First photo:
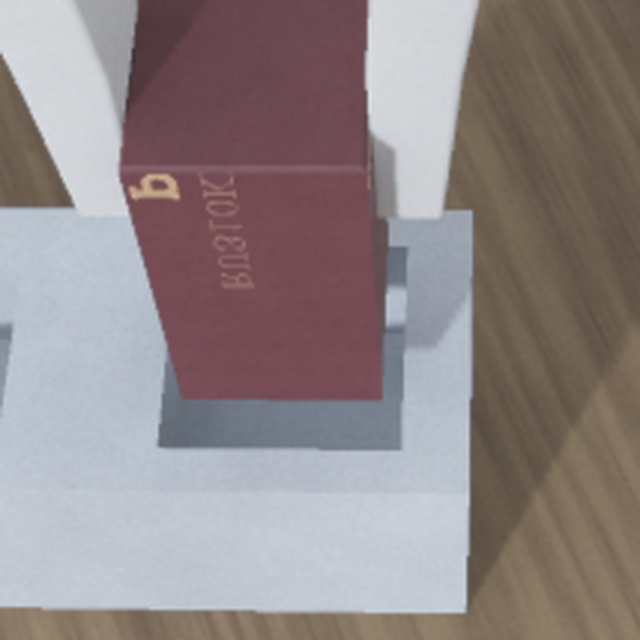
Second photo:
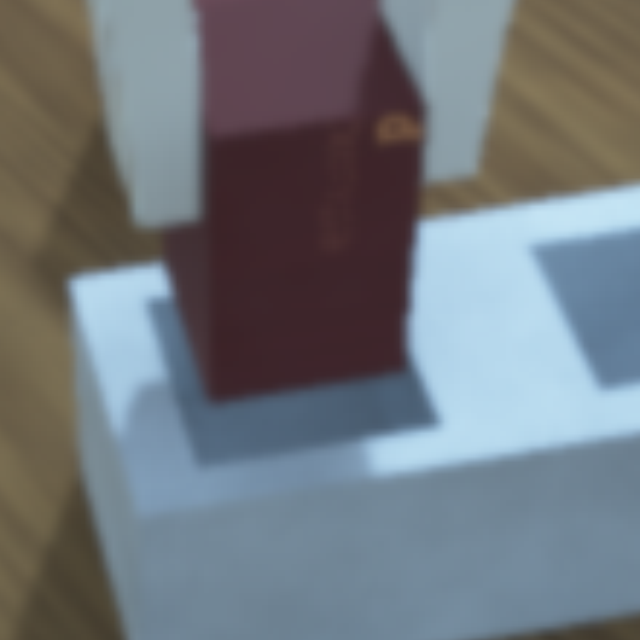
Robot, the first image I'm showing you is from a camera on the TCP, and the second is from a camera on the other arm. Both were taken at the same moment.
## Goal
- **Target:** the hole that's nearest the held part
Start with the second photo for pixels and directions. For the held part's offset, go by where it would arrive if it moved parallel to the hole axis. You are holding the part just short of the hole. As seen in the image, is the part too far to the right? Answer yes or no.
No

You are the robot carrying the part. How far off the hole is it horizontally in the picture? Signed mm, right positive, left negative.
-1.0 mm
